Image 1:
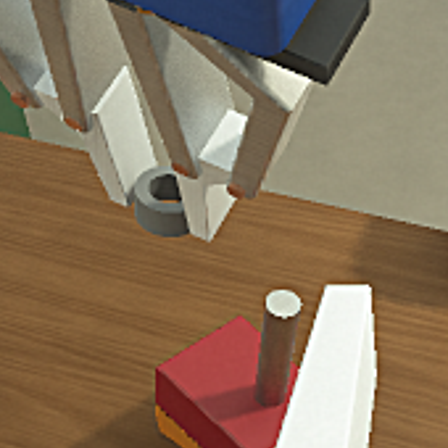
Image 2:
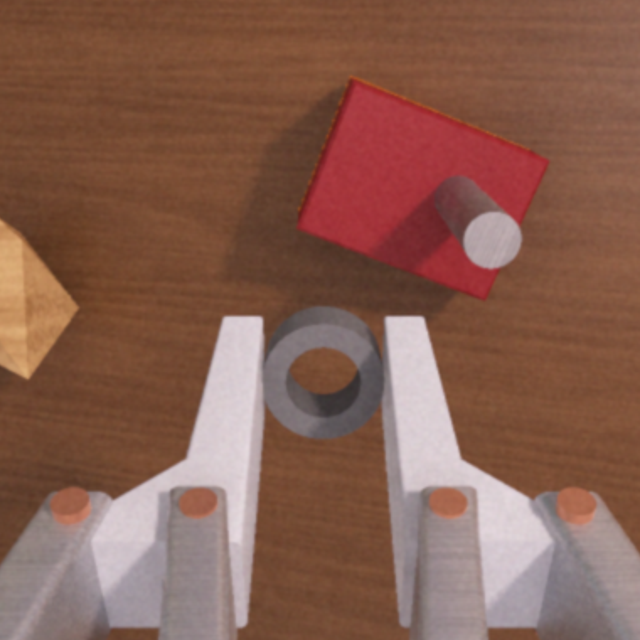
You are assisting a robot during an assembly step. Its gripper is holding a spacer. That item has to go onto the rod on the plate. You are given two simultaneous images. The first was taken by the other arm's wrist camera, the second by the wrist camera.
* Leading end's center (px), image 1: (169, 214)
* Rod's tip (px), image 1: (283, 303)
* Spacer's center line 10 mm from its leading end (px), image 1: (170, 189)
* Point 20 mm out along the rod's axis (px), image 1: (289, 261)
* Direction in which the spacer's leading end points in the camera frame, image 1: [-0.23, 0.63, 0.74]
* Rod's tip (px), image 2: (492, 240)
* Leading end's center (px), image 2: (323, 361)
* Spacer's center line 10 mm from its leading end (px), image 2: (323, 382)
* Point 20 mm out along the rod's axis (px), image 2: (512, 264)
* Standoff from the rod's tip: 33.8 mm
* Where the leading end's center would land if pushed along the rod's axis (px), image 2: (323, 305)
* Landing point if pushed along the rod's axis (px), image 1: (167, 289)
